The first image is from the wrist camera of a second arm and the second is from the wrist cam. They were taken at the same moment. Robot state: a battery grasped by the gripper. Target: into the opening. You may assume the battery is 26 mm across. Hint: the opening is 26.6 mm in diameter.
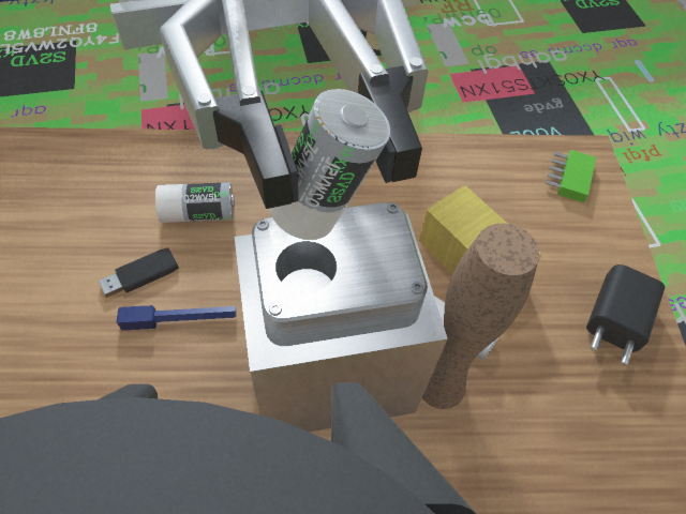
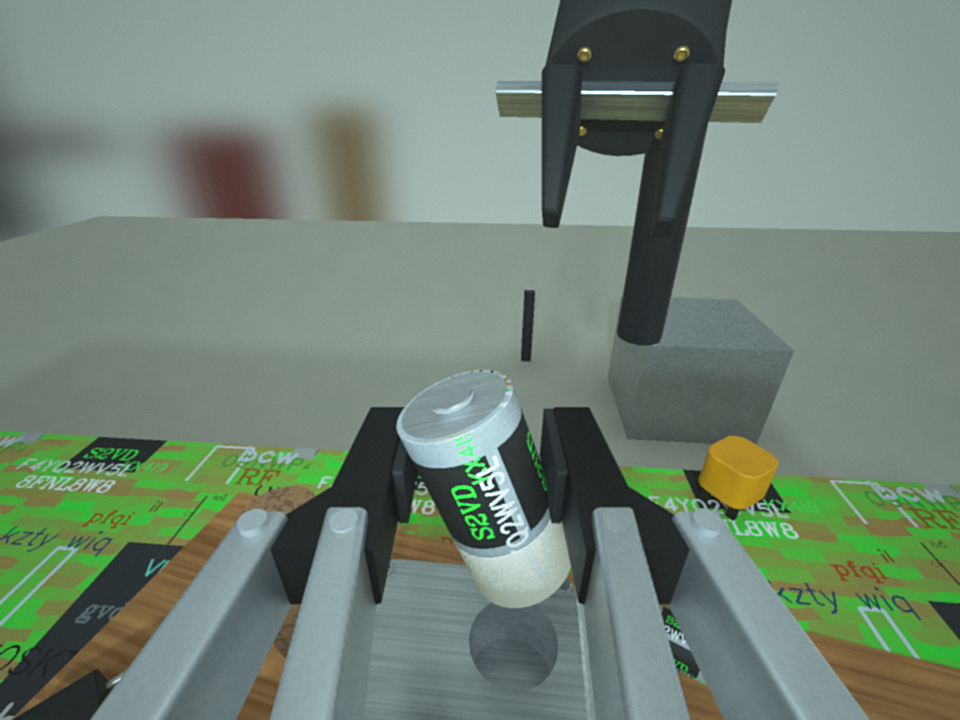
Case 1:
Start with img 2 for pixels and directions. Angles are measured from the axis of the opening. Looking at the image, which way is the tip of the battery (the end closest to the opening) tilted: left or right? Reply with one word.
right

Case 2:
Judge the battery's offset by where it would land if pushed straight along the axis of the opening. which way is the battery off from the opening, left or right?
right
